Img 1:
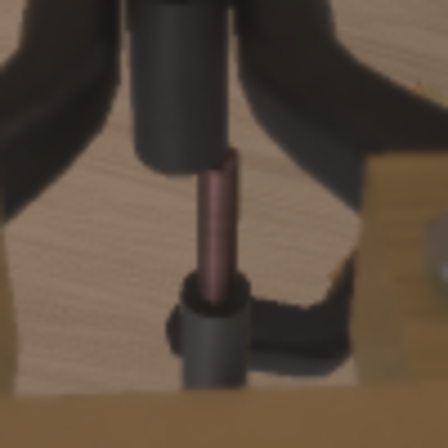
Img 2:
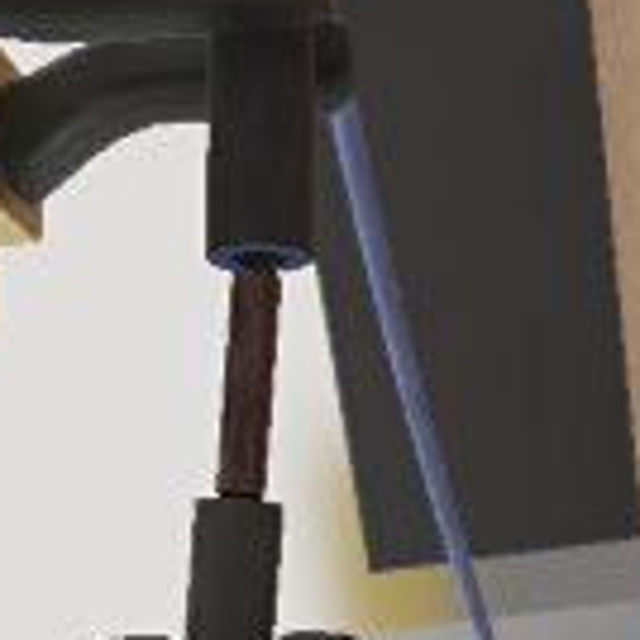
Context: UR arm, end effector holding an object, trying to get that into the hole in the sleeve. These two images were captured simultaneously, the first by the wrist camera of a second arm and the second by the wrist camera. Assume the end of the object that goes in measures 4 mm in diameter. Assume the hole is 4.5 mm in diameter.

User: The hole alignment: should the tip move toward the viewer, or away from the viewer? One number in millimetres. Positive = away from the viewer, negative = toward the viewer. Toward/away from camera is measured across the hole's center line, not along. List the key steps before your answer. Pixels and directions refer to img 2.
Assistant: Img 2: tip at (257,270), hole at (258,258)
Img 1: tip at (219,152), hole at (180,142)
Let g be the gap along the axis, d the offset away from img 2's camera, and s the offset to the right in img 2
s ≈ -0.1 mm
In img 2 it looks 0.9 mm out along the axis: 0.96 g + 0.29 d = 0.9
In img 1 it looks 3.5 mm across the axis (right is positive): -0.98 d - 0.19 s = 3.5
Solving: g = 2.0 mm, d = -3.6 mm
So: +3.6

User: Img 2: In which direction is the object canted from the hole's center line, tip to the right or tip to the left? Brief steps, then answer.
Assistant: Tip at (257,270)
20 mm back along its center line: (237,527)
If it were straight, that would be at (254,527)
The difference has a component of 16.6 px to the left
At about 12.89 px/mm, that's 16.6 / 12.89 = 1.3 mm
Its tail end leans asin(1.3 / 20) = 4° that way, so its tip points to the right
So: right

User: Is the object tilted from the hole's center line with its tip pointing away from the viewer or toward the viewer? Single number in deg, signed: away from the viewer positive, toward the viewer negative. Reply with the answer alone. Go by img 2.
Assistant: -2

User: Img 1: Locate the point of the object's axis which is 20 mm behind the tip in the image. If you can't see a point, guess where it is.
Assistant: (215,304)

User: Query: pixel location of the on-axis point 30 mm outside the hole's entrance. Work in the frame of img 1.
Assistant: (185,349)

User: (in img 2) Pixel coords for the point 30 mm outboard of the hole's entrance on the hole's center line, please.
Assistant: (254,631)

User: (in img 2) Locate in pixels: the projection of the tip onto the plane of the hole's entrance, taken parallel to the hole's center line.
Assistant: (257,245)

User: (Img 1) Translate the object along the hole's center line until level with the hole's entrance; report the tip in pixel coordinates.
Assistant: (219,136)

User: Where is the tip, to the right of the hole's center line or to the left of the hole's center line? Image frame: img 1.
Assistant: right

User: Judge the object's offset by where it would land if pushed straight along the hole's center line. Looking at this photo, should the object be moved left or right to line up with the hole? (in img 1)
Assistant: It should be moved left.
